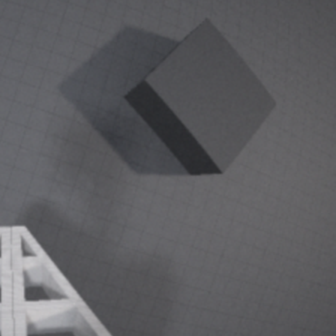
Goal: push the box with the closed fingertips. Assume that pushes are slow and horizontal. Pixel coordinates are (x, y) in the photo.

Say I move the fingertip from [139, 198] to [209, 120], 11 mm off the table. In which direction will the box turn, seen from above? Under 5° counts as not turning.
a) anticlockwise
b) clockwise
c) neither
a
